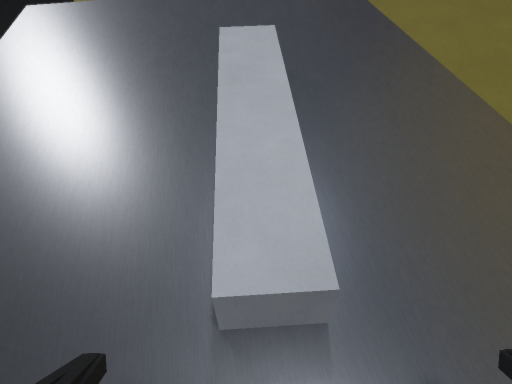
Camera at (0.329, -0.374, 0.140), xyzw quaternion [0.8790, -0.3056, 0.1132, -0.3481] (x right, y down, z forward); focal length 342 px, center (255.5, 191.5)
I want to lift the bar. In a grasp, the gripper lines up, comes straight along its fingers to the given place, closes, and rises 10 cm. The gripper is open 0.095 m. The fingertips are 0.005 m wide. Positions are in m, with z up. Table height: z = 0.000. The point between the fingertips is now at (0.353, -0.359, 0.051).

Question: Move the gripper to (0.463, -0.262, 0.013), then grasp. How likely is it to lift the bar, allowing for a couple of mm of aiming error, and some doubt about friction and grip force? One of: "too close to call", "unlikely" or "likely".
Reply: unlikely

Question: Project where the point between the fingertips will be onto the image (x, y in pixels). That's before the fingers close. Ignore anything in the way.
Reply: (318, 127)
